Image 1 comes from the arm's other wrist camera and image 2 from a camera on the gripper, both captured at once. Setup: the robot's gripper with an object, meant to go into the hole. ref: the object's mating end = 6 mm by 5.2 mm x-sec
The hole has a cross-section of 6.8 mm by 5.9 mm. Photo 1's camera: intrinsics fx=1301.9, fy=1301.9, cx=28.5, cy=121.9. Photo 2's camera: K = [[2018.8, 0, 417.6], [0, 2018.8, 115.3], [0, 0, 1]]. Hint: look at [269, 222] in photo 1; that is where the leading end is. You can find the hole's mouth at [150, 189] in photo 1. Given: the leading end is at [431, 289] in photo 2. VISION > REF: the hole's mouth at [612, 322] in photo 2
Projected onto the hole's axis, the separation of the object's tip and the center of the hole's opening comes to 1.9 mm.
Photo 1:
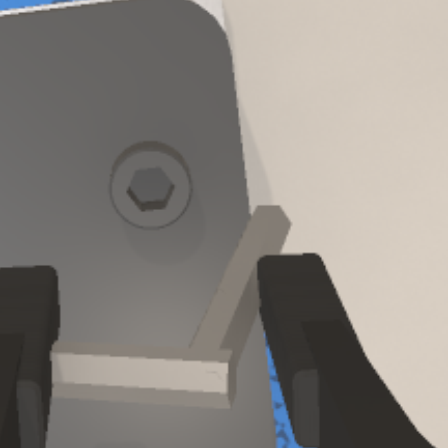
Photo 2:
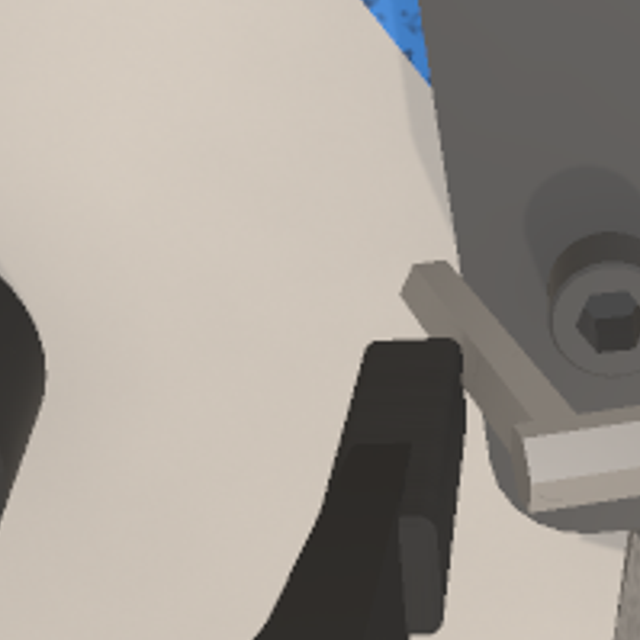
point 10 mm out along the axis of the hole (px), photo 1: [151, 202]
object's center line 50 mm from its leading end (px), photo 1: [197, 390]
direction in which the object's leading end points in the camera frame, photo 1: [0.32, -0.28, 0.91]
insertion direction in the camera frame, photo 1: [0.08, -0.12, 0.99]
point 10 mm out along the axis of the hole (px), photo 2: [616, 372]
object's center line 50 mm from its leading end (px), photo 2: [575, 476]
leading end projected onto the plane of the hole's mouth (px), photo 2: [432, 280]
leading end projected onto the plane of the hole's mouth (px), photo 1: [268, 219]

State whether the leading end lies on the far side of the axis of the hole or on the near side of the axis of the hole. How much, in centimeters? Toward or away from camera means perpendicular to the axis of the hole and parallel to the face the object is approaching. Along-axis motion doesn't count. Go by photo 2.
near side, 0.40 cm

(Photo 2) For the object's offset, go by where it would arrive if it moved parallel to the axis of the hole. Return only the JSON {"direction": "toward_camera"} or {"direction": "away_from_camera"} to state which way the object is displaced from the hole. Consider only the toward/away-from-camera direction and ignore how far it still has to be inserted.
{"direction": "toward_camera"}

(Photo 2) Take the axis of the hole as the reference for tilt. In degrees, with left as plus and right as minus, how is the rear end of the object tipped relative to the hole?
-14°

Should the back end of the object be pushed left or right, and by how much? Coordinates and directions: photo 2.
Left, 14°

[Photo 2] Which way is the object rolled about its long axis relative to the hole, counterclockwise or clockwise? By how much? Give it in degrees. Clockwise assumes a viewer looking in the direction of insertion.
clockwise, 4°

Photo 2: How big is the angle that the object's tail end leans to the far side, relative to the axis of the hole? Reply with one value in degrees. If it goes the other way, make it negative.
-10

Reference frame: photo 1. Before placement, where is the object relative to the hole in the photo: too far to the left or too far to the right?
It's too far to the right.

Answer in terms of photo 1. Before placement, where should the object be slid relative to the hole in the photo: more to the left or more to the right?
It should be slid more to the left.

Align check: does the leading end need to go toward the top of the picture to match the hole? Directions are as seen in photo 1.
yes

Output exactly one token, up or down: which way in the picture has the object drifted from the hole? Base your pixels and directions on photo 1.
down
